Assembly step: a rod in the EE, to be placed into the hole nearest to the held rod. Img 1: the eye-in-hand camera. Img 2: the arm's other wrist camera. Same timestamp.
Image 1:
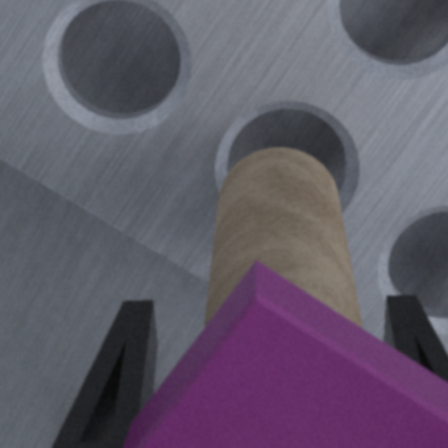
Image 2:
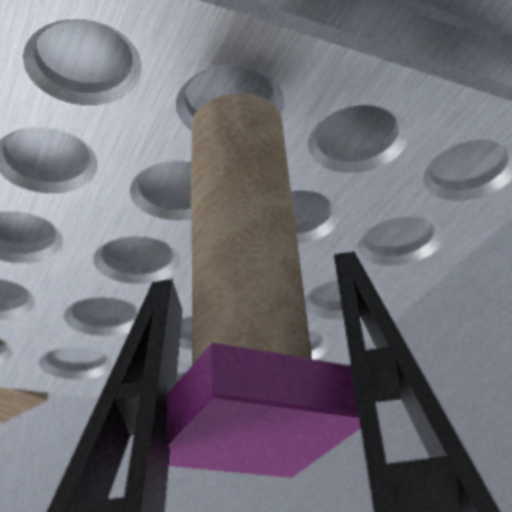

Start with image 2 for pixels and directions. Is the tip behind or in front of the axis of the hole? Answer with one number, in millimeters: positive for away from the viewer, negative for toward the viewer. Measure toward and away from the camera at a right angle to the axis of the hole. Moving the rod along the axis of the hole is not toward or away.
-2.7
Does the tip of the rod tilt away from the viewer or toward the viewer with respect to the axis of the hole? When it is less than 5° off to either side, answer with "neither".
neither
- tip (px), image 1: (278, 204)
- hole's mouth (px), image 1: (287, 170)
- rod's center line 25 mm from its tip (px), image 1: (281, 276)
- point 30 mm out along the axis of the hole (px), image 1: (293, 246)
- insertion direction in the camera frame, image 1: [-0.01, -0.25, 0.97]
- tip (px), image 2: (237, 125)
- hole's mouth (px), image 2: (230, 105)
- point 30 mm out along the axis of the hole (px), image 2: (235, 214)
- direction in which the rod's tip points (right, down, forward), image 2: [-0.07, -0.70, 0.71]
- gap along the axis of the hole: 9.0 mm
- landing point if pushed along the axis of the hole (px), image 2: (235, 96)
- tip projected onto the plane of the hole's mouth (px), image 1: (277, 184)
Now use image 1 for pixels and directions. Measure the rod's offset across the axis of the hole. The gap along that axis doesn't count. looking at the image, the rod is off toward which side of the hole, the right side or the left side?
the left side
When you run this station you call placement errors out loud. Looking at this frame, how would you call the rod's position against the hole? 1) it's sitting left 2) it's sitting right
1
